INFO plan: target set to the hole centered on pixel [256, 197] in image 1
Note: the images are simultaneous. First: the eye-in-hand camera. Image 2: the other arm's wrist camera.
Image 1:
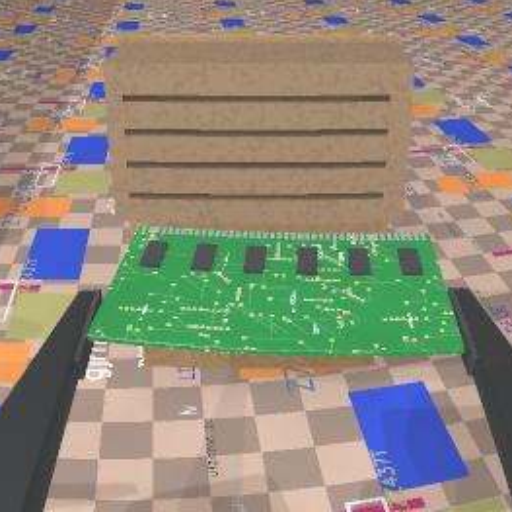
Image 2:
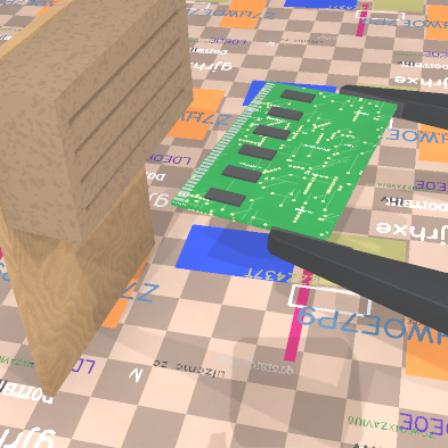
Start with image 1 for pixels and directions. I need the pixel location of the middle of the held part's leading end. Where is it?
[282, 234]
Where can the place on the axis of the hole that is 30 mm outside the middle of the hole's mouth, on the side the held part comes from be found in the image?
[255, 242]
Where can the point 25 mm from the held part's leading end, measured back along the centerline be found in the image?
[279, 281]
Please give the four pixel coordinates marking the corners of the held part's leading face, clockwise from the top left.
[145, 225], [421, 233], [421, 237], [145, 230]
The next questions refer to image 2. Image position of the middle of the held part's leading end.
[224, 136]
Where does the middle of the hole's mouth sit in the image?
[141, 142]
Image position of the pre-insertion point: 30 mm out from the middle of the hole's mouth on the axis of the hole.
[214, 155]
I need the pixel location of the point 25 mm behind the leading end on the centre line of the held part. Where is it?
[287, 149]
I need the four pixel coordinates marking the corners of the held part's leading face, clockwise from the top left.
[265, 83], [265, 86], [173, 201], [173, 197]
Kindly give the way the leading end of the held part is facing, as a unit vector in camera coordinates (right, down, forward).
[-0.90, -0.21, 0.38]
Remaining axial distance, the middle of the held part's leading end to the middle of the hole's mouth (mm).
31.0 mm
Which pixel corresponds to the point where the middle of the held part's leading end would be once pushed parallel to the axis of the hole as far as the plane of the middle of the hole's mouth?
[148, 123]
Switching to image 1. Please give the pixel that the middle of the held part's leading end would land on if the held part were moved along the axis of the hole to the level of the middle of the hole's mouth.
[279, 188]
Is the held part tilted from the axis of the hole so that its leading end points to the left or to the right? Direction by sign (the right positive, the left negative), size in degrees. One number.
+4.0
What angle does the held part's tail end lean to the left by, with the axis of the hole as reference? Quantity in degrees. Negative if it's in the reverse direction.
+4.0
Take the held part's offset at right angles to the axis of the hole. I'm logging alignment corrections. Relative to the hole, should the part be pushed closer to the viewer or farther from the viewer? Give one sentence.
It should be pushed farther from the viewer.
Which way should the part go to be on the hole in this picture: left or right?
left
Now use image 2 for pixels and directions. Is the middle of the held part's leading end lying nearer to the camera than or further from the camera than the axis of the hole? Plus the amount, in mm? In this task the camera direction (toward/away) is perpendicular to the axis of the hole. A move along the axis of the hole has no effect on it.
4.3 mm further
